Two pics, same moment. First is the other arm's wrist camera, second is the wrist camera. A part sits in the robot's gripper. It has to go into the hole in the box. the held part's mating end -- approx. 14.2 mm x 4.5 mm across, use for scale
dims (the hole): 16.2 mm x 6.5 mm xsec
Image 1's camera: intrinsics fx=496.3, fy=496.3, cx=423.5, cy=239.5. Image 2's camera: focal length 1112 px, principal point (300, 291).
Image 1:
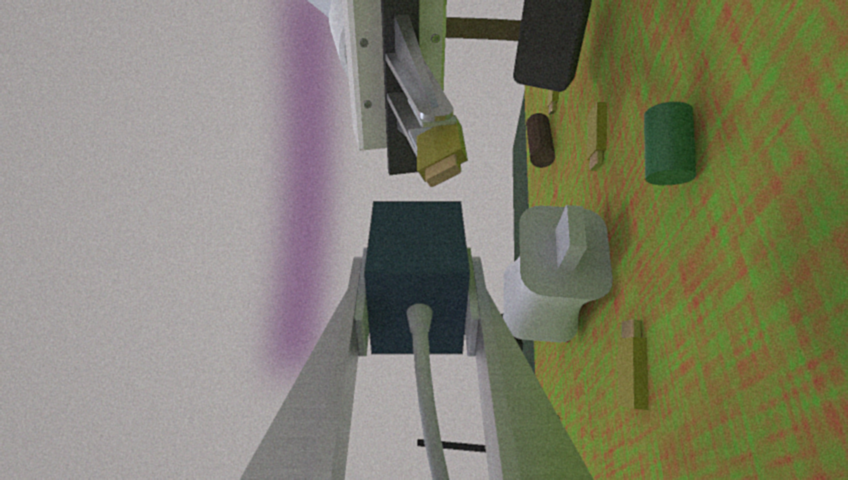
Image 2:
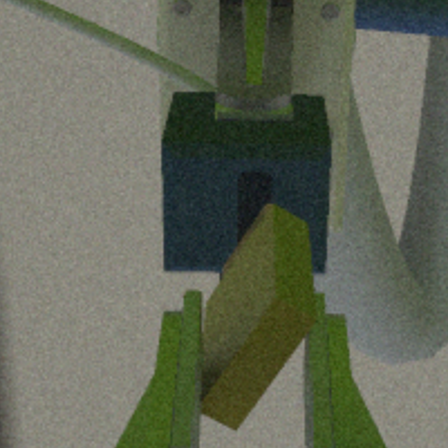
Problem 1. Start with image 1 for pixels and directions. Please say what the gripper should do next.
Twist the part 31° anticlockwise, as seen from its tail end. Shift the part 9 mm to the left. Then push it straight in.
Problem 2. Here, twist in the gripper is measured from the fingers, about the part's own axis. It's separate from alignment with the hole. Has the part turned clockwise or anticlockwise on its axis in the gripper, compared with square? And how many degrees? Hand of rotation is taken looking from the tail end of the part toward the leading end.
Clockwise, 31°
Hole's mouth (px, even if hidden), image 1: (419, 233)
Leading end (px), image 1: (443, 176)
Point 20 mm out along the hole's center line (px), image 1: (419, 199)
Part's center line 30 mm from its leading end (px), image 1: (440, 139)
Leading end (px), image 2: (256, 241)
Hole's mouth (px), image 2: (254, 211)
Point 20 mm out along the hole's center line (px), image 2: (253, 255)
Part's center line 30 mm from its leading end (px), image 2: (255, 335)
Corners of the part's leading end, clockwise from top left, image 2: (267, 201), (290, 215), (245, 280), (222, 268)
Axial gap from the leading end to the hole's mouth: 35 mm
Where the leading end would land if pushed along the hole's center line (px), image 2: (257, 165)
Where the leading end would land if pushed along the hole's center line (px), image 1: (448, 232)
